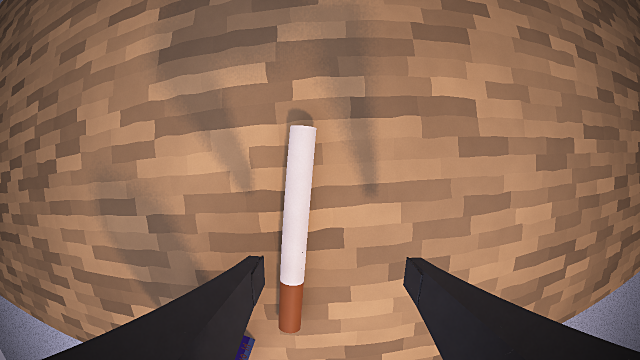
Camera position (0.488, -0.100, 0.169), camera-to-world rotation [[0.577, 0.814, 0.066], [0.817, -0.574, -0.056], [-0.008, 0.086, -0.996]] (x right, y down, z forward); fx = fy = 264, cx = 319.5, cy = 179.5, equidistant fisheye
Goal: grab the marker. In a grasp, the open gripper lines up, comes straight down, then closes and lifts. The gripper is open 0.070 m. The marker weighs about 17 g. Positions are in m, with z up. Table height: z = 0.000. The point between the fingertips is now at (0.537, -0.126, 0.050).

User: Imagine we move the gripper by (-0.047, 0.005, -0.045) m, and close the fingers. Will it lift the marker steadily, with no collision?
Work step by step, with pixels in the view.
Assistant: Open fingertips: (242, 179) and (351, 181)
Their height above the table: 0.005 m
Way in: clear.
The fingers overlap it by 0.011 m from their tips.
Width at the pads: 0.016 m
Once gripped, the pads press on it head-on.
Weight: about 17 g
Center of mass: (294, 238), 0.038 m horizontally from the middle of where it's gripped
The pads can hold that.
Answer: Yes.
